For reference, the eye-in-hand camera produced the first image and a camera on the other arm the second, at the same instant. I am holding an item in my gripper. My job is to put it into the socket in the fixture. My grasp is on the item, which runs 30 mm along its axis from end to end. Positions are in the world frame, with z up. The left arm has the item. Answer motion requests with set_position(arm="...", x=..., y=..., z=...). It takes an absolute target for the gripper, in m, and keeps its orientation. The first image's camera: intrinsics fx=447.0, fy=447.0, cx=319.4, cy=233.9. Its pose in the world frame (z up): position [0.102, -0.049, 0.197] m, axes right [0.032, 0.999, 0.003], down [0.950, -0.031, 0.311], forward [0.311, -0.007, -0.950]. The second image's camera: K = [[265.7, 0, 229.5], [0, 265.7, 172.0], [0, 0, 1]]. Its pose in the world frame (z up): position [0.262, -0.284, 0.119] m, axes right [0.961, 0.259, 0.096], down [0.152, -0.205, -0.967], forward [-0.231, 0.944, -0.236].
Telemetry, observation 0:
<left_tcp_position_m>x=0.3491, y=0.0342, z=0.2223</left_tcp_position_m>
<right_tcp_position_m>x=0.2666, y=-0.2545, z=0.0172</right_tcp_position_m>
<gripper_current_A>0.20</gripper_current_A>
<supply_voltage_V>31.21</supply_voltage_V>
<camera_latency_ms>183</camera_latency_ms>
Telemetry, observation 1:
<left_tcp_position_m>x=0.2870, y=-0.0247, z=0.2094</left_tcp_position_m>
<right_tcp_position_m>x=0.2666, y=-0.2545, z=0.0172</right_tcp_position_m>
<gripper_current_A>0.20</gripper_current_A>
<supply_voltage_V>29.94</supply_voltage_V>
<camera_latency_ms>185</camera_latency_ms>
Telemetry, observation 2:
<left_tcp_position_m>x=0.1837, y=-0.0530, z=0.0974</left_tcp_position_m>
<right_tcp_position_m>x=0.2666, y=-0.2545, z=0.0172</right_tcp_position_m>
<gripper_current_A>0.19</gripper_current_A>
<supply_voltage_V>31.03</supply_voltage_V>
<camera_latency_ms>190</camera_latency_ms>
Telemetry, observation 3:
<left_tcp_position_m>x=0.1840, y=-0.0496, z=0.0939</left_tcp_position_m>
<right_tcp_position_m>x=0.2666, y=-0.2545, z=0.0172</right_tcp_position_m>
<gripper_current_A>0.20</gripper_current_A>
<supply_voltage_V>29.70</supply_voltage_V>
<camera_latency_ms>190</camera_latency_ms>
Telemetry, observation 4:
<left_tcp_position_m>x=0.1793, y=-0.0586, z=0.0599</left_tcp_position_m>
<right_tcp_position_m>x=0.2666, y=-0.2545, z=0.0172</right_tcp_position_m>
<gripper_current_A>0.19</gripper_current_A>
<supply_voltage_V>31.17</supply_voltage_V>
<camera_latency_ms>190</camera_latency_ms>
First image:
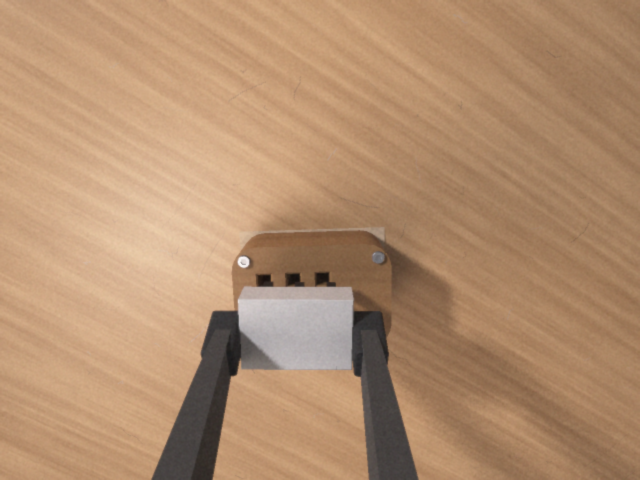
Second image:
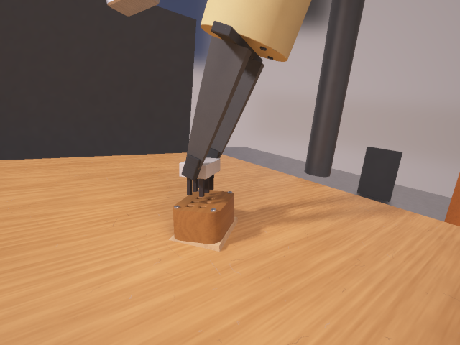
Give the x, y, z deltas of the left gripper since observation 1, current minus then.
x=-0.1077, y=-0.0339, z=-0.1495
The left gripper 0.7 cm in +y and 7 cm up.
set_position(arm="left", x=0.1793, y=-0.0516, z=0.1299)
